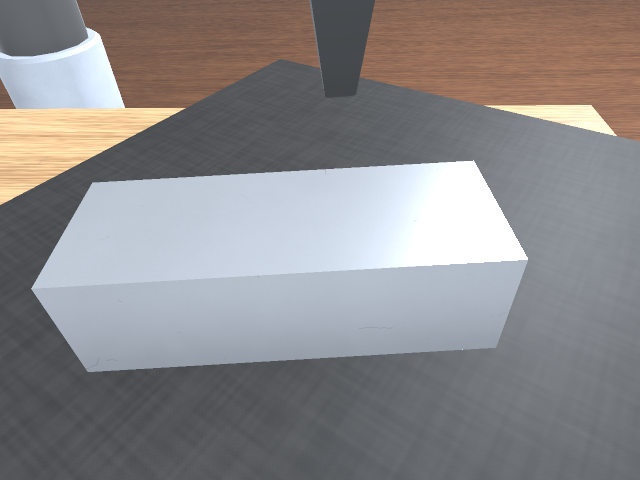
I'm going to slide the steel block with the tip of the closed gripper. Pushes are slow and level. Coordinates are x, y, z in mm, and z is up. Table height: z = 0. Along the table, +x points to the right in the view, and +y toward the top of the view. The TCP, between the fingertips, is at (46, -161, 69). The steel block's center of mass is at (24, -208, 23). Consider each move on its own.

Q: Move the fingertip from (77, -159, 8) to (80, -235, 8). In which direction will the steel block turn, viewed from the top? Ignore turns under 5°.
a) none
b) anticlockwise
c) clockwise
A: c

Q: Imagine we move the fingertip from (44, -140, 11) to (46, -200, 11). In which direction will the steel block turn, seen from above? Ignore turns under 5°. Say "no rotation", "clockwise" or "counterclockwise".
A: clockwise

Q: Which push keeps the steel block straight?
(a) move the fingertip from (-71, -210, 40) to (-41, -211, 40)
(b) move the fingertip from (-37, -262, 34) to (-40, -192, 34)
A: (a)

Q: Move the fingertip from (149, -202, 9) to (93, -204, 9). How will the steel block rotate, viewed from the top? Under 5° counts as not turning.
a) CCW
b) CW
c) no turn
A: c
